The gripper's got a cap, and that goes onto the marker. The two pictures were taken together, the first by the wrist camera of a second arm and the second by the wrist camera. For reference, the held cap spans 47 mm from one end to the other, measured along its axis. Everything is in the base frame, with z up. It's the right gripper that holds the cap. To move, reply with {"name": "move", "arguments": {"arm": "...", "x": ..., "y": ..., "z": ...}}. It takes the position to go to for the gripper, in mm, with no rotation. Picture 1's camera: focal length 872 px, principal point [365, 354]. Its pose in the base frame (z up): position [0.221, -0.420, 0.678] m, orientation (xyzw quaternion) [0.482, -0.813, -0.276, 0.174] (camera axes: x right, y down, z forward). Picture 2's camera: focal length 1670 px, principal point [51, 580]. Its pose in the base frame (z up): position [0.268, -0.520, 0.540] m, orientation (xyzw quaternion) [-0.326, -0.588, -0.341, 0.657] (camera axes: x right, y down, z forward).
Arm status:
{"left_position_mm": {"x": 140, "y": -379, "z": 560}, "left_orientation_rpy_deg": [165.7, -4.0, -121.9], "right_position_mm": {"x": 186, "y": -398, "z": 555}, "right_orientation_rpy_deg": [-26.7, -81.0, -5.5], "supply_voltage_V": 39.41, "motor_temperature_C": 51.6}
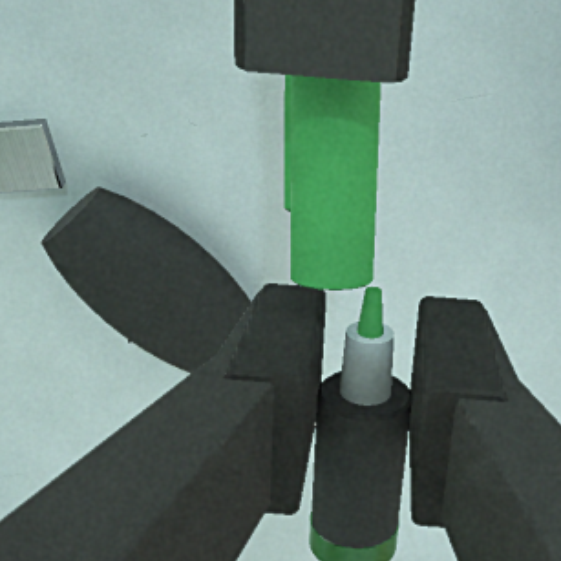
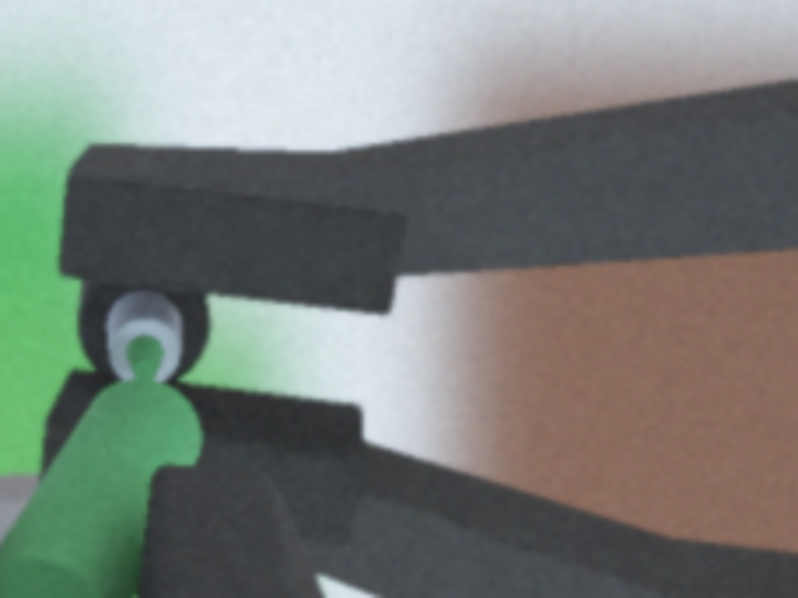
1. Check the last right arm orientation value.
[-26.7, -81.0, -5.5]

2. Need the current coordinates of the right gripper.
{"x": 186, "y": -398, "z": 555}

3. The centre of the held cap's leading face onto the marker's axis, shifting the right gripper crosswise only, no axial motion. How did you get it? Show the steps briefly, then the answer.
Now at {"x": 186, "y": -398, "z": 555}
Move by {"x": -3, "y": -5, "z": 0}
x: 186 - 3 = 183
y: -398 - 5 = -403
z: 555 + 0 = 555
=> {"name": "move", "arguments": {"arm": "right", "x": 183, "y": -403, "z": 555}}
